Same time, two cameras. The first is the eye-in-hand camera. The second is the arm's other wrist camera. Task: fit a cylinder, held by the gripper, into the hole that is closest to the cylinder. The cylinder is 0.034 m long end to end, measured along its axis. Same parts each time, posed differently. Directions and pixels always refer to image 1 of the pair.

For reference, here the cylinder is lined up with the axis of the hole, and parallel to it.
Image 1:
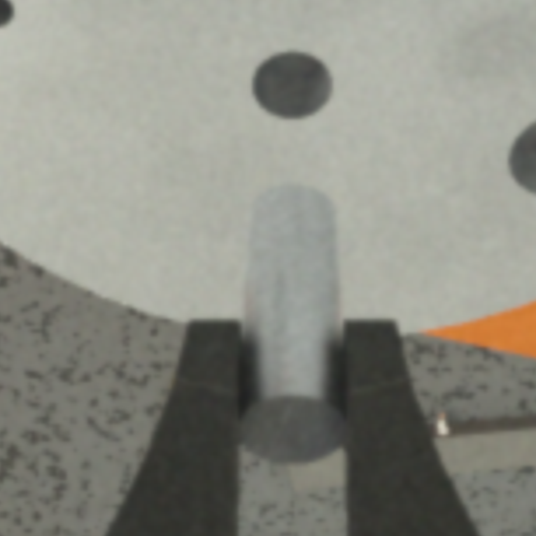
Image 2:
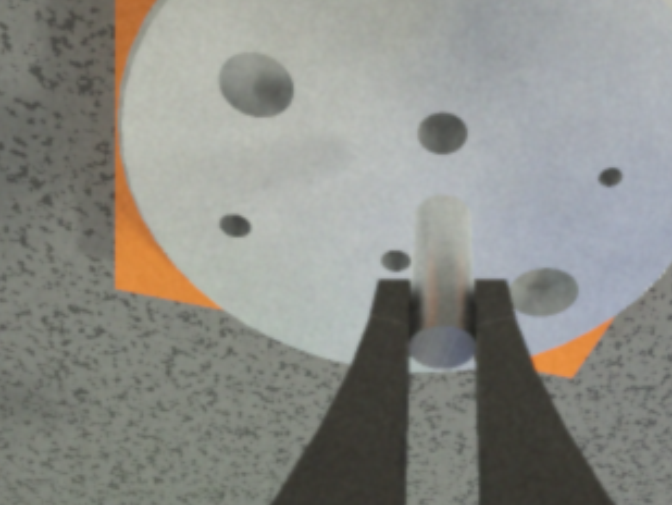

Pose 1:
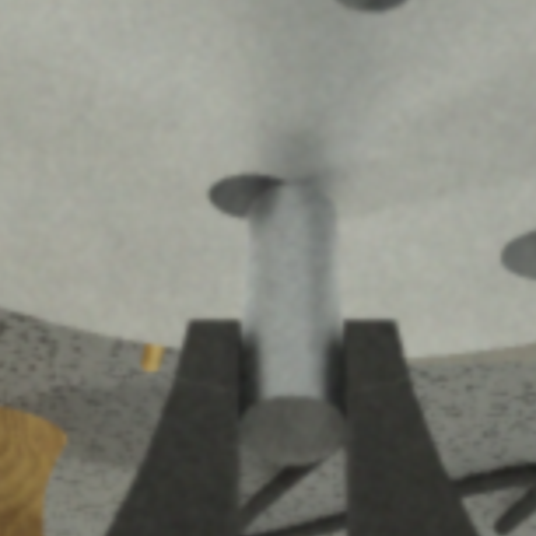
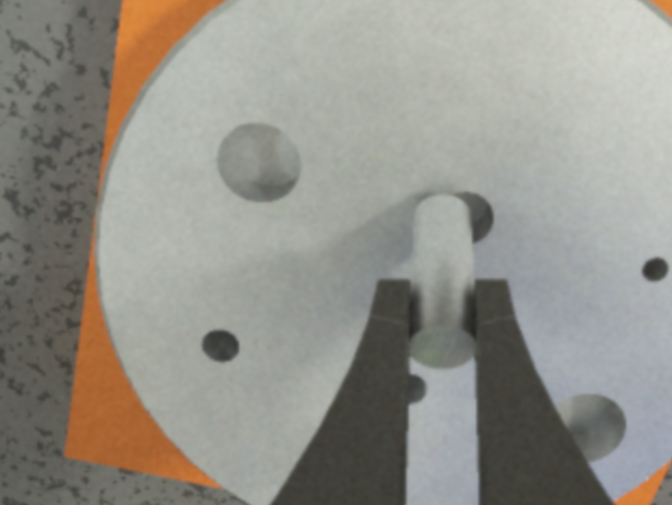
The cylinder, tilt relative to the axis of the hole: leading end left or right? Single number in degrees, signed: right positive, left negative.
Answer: -1
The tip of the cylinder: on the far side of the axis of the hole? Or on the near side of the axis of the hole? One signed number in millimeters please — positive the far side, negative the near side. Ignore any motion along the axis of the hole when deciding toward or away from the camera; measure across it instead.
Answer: 1
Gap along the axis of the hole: 2 mm

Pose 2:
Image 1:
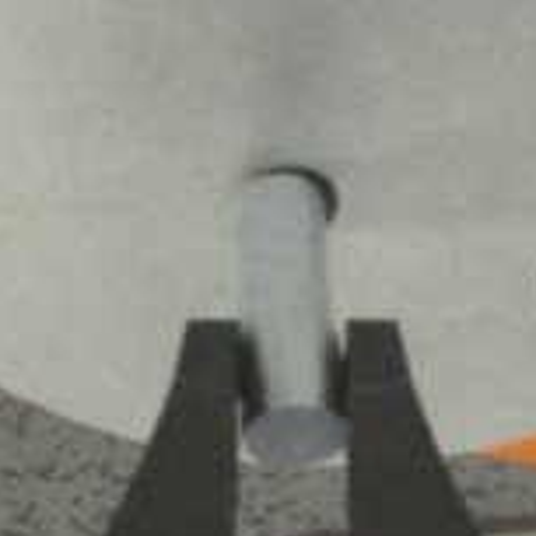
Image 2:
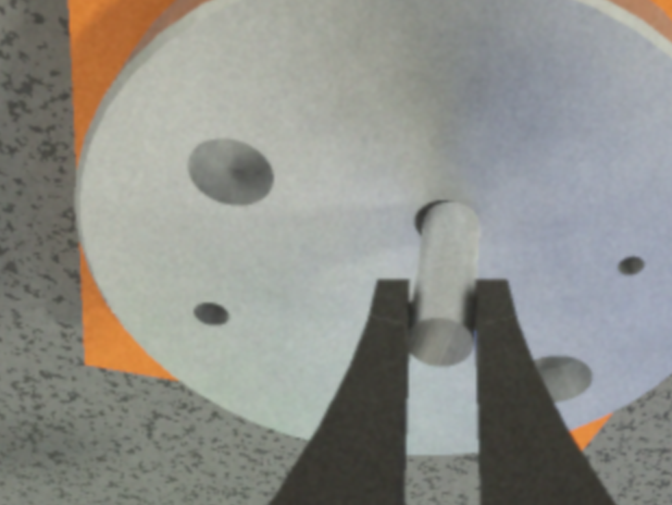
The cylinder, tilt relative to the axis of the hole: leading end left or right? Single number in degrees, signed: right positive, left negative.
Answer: -4
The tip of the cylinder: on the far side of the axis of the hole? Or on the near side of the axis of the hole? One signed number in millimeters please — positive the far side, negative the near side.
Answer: 0
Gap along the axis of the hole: 1 mm
